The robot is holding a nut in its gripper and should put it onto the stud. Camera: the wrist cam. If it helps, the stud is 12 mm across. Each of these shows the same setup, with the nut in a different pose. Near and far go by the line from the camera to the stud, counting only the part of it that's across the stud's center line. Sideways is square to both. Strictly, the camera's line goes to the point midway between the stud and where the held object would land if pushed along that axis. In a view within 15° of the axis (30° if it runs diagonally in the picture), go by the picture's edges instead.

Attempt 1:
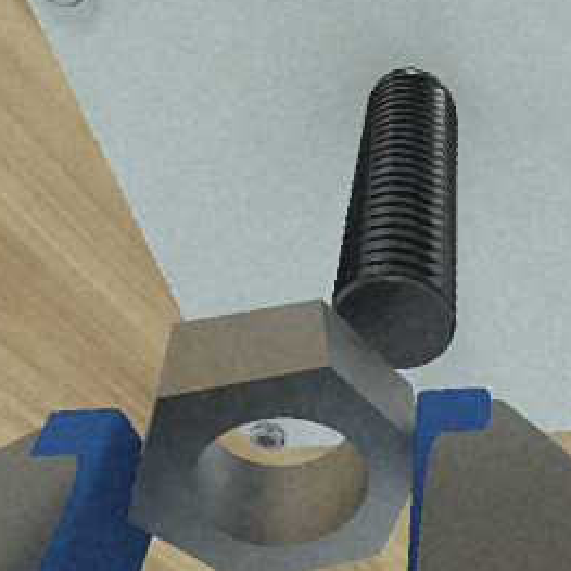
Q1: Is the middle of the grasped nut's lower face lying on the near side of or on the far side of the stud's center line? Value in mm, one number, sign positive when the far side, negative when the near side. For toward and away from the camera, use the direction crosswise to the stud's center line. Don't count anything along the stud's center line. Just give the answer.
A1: 3
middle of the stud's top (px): (393, 327)

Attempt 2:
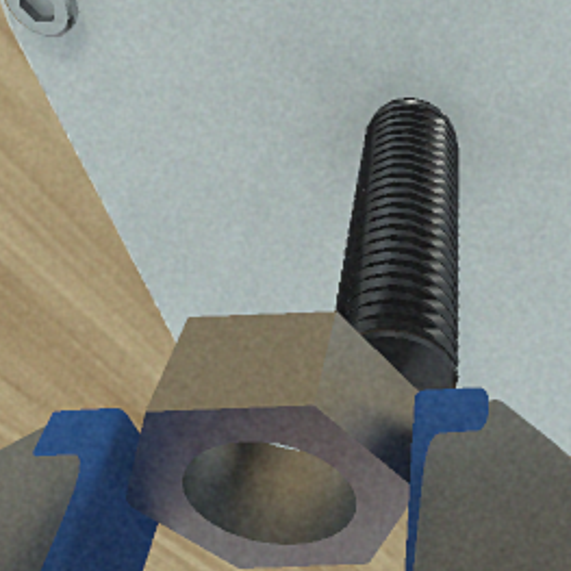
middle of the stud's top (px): (392, 382)

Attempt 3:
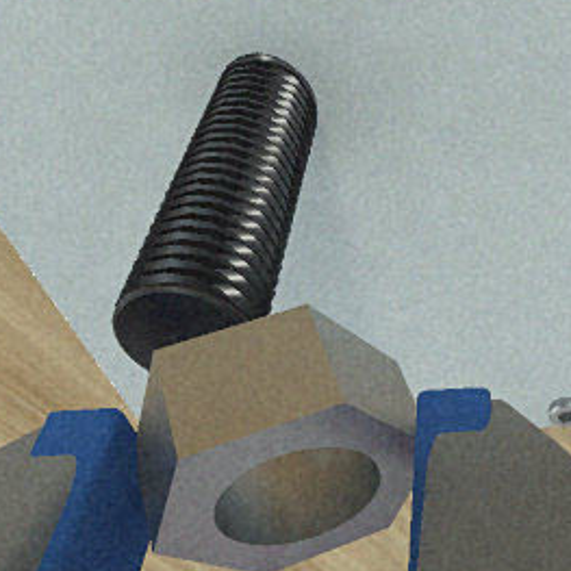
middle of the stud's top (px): (186, 342)

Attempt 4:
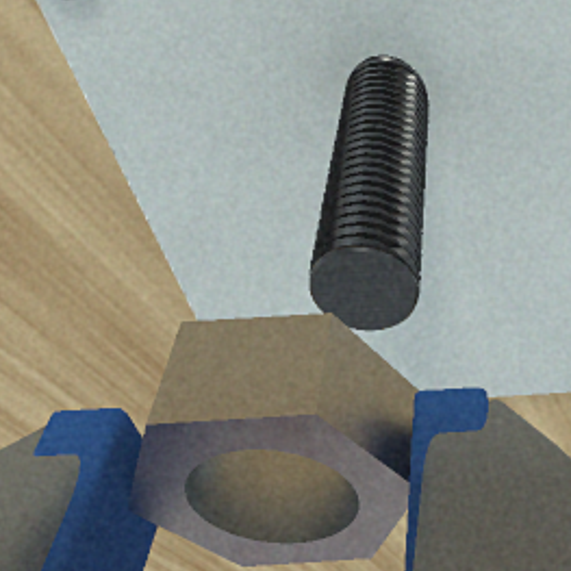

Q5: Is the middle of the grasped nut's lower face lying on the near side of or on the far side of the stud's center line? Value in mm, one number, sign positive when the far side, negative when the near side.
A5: -4
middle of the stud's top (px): (364, 293)

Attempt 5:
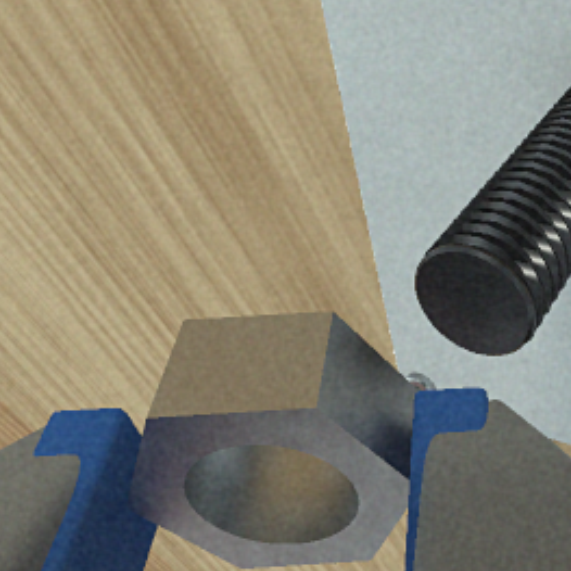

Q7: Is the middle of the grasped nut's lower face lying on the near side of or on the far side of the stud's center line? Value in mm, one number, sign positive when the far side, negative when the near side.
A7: 10
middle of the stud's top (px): (471, 306)
